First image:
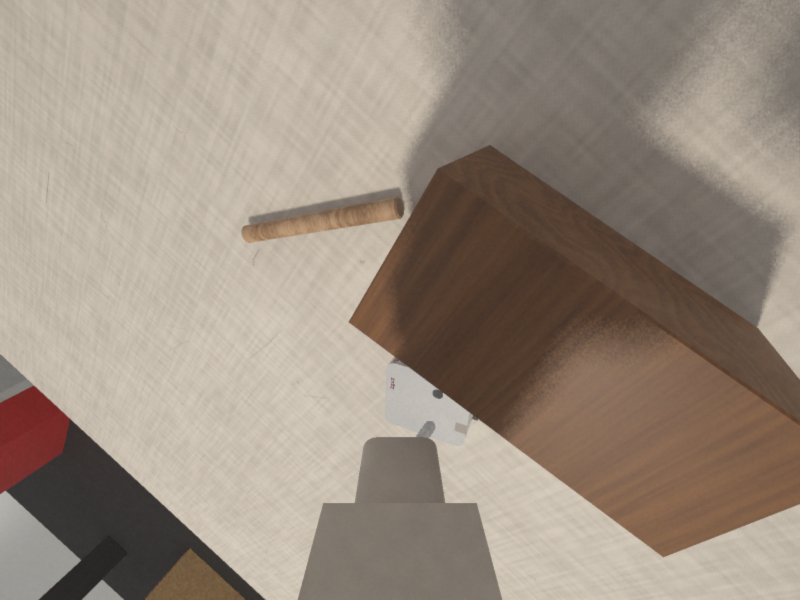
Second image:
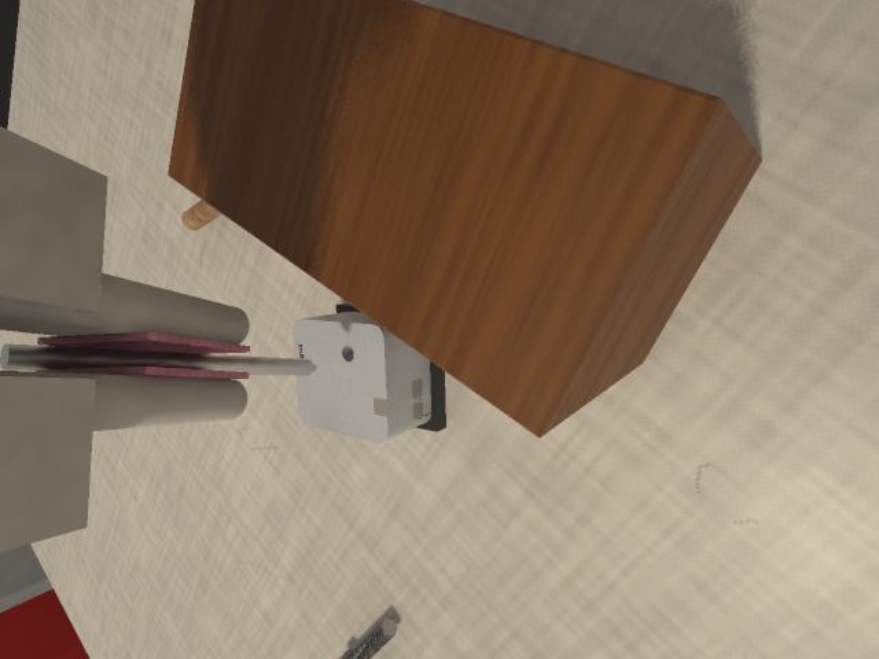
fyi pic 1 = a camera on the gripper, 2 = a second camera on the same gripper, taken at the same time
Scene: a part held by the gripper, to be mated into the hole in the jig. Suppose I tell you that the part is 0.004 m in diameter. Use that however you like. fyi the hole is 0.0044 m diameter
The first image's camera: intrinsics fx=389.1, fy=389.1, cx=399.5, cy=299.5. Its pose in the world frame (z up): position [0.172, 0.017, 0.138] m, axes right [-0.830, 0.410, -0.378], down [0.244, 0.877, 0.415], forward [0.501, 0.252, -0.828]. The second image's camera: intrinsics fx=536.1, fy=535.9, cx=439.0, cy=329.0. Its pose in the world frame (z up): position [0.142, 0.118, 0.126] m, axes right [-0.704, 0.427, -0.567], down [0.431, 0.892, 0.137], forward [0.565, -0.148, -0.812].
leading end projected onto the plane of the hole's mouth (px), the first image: (443, 397)
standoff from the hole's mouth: 14.1 mm
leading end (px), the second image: (314, 367)
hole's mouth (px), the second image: (347, 353)
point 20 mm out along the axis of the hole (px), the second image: (288, 368)
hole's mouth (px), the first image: (437, 394)
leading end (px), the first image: (432, 422)
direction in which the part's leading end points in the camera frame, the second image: [0.60, 0.09, 0.80]
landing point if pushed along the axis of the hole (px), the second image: (354, 357)
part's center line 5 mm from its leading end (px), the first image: (427, 429)
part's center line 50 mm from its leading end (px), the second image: (84, 359)
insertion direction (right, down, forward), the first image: [0.38, -0.41, 0.83]
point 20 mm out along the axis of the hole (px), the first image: (420, 430)

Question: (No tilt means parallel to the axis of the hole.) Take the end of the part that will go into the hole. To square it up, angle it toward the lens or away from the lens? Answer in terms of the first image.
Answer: Toward the lens

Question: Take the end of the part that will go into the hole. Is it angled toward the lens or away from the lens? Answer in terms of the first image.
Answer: Away from the lens
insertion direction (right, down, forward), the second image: [0.57, -0.14, 0.81]
